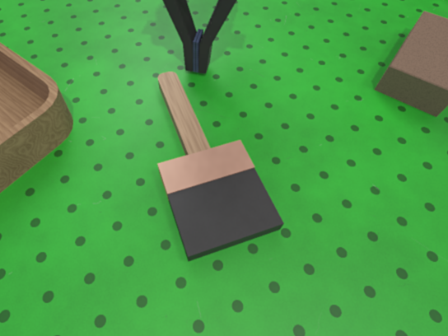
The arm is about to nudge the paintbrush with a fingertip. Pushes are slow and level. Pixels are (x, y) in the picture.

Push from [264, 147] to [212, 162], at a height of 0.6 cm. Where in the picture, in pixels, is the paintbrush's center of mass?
[203, 165]

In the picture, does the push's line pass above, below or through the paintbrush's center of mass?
Through it

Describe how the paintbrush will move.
It slides along with almost no turn.
